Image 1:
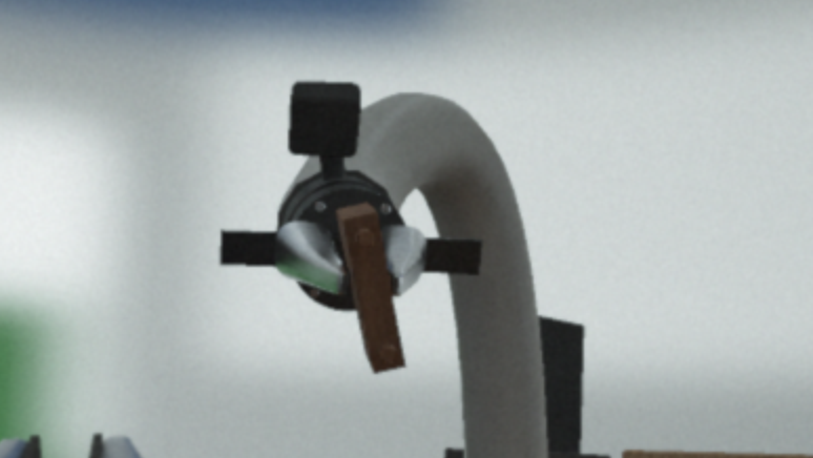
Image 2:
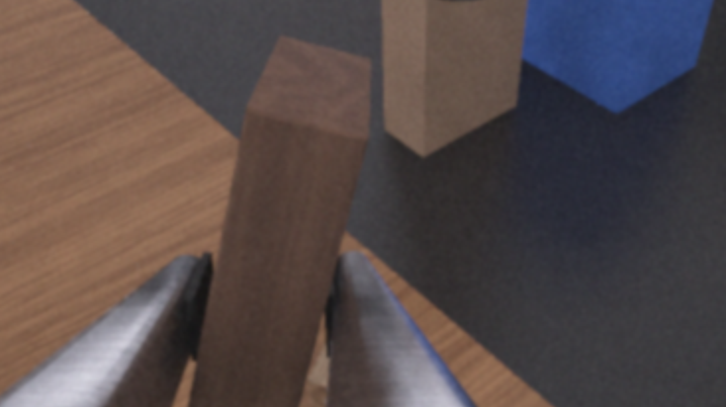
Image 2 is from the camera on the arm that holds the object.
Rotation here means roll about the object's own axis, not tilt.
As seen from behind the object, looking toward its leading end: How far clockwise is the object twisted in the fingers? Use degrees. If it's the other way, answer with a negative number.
+15
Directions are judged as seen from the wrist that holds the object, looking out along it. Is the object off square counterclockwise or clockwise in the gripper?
clockwise
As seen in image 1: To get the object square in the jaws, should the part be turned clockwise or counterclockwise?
clockwise
